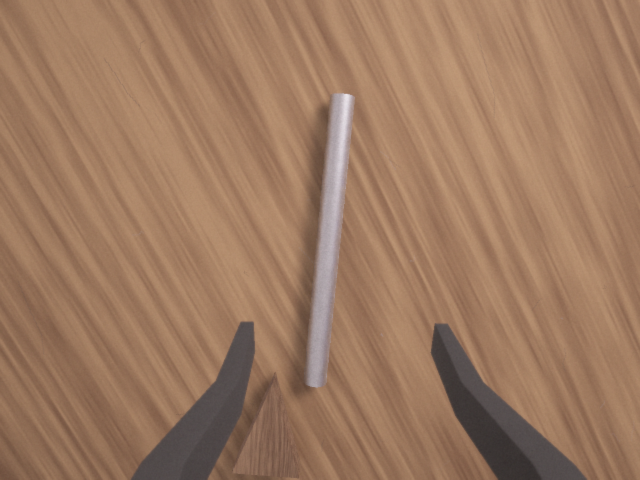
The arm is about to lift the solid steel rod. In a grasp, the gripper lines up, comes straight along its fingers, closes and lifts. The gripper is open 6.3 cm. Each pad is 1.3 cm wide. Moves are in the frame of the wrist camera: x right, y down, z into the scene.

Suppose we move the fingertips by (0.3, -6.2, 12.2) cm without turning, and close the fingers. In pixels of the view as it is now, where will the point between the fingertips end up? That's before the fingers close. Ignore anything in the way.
(337, 196)

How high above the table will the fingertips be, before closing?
2.2 cm

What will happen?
The fingers miss it, and close on air.

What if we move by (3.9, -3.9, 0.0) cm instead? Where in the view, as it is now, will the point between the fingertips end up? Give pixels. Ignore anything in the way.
(454, 227)

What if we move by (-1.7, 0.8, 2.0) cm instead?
(297, 346)

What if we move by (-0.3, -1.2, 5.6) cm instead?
(331, 285)

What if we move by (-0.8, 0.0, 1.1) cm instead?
(320, 331)

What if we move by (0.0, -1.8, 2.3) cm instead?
(340, 279)

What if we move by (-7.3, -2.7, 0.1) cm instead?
(136, 261)

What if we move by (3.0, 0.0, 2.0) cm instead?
(415, 326)

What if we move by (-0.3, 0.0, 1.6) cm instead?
(332, 328)
